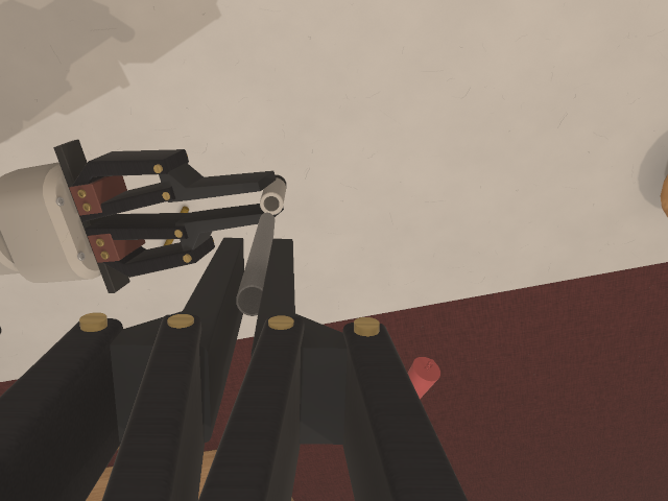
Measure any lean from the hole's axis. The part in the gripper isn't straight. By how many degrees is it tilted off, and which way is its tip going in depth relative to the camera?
11°, tip away from the camera
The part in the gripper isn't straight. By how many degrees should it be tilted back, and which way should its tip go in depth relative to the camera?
11°, tip toward the camera
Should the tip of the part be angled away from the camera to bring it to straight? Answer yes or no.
no
